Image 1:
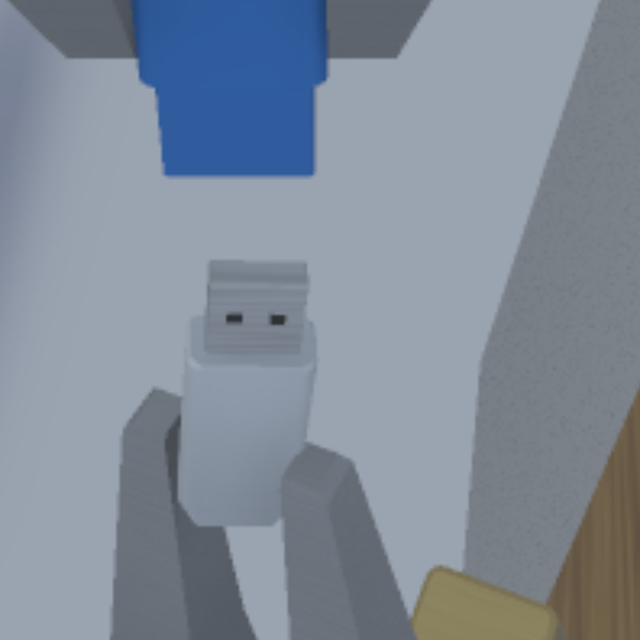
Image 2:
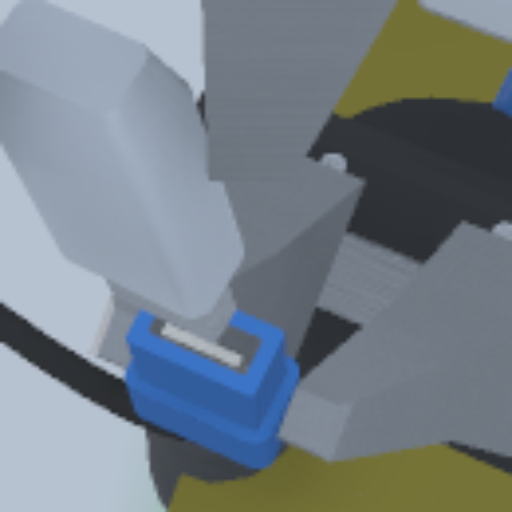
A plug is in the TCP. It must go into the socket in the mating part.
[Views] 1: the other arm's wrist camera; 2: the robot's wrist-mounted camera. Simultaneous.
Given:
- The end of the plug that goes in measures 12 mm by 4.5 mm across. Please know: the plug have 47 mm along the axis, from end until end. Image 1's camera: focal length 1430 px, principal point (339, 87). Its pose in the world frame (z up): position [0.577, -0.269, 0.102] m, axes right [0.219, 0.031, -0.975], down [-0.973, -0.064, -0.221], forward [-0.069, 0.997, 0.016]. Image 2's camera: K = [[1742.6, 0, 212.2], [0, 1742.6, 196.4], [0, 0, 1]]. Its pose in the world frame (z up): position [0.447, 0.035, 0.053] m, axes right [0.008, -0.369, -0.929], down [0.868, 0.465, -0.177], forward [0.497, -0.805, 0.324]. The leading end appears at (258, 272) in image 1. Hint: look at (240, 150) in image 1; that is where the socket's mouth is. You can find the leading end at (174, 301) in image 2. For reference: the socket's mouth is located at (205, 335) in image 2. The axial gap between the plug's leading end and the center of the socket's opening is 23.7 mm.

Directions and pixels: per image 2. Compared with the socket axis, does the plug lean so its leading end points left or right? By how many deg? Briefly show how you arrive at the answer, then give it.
Leading end at (174, 301)
30 mm back along its center line: (111, 158)
If it were straight, that would be at (146, 170)
The difference has a component of 32.4 px left
At about 12.06 px/mm, that's 32.4 / 12.06 = 2.7 mm
Its tail end leans asin(2.7 / 30) = 5° that way, so its leading end points right
Final answer: 5° right
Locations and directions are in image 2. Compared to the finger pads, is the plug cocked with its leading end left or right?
right
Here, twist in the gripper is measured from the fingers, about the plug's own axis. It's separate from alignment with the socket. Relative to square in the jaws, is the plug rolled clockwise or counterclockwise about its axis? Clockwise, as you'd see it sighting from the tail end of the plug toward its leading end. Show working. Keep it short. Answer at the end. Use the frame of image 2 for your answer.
Across its leading end, its midline runs from (163, 320) to (186, 283)
Square in the fingers, that would run from (174, 323) to (175, 281)
So it's rolled about 30° clockwise
Final answer: clockwise
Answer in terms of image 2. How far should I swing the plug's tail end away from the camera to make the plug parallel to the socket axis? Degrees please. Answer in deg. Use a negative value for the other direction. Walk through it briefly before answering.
If it were straight, the plug would be seen about 22° from end-on
It's seen about 26° from end-on
Its tail end leans 26 - 22 = 4° away from the camera, so its leading end points toward the camera
Final answer: -4
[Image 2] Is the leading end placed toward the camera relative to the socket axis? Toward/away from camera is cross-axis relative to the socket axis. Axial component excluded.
yes
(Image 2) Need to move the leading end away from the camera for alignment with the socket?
yes
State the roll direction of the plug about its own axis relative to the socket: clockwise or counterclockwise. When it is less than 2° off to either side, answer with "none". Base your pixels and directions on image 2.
clockwise
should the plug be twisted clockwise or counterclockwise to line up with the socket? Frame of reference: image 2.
counterclockwise
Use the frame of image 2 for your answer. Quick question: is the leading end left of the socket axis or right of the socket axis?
left
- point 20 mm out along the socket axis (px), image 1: (248, 282)
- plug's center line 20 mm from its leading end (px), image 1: (247, 382)
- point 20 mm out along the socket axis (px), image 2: (192, 267)
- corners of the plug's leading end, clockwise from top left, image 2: (135, 258), (238, 308), (215, 346), (112, 295)
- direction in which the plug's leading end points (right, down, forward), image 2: [0.16, 0.45, 0.88]
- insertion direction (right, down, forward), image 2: [0.06, 0.42, 0.91]
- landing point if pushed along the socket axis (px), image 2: (191, 379)
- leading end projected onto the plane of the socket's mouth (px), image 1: (251, 120)
